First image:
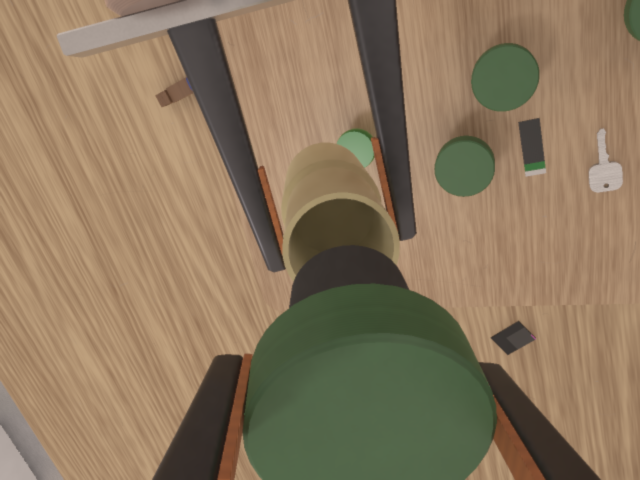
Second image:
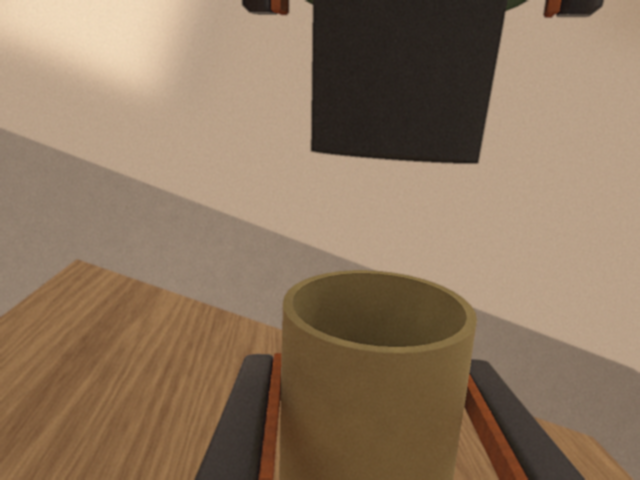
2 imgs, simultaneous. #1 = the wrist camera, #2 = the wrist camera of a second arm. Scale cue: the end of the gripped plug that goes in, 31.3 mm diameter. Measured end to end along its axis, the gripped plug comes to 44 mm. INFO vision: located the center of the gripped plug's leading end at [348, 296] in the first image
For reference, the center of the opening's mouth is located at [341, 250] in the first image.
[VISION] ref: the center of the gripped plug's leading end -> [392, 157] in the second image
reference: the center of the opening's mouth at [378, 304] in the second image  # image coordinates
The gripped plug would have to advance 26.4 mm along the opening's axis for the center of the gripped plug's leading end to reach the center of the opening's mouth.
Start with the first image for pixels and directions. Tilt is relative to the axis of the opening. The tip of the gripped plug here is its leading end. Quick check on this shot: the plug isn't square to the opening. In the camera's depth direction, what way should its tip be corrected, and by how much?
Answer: Away from the camera, 10°
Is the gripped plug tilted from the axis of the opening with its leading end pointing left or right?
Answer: Right
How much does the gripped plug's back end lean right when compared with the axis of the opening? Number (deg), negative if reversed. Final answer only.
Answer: -2
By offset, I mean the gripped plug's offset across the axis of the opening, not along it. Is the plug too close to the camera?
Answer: No.
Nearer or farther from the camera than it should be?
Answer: farther
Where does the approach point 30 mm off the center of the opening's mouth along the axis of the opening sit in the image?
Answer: [350, 290]
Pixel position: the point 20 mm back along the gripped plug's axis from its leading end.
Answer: [356, 348]
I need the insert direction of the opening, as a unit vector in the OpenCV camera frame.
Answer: [-0.03, -0.30, 0.95]
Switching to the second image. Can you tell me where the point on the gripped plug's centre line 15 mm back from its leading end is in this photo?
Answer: [401, 68]
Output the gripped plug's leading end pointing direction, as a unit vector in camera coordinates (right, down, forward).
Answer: [-0.08, 0.99, 0.14]
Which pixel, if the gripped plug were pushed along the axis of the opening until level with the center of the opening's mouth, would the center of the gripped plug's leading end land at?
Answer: [380, 297]
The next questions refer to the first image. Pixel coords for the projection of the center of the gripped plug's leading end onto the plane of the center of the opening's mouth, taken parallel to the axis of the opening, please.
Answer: [340, 260]
